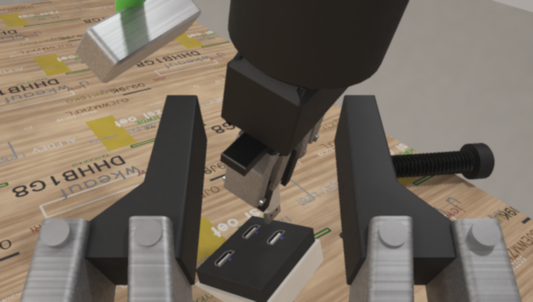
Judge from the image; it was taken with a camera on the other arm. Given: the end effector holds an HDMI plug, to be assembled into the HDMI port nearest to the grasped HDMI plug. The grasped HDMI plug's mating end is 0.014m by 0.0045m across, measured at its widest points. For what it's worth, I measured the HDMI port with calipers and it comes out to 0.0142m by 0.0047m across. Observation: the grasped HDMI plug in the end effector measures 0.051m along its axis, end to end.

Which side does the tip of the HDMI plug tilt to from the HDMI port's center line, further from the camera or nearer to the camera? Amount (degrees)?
Further, 8°
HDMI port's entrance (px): (275, 237)
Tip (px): (271, 216)
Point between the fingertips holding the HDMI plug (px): (265, 188)
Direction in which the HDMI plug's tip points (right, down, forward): [0.12, 0.84, 0.53]
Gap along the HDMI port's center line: 15.6 mm
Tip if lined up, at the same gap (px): (270, 216)
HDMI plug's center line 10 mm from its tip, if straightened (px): (269, 203)
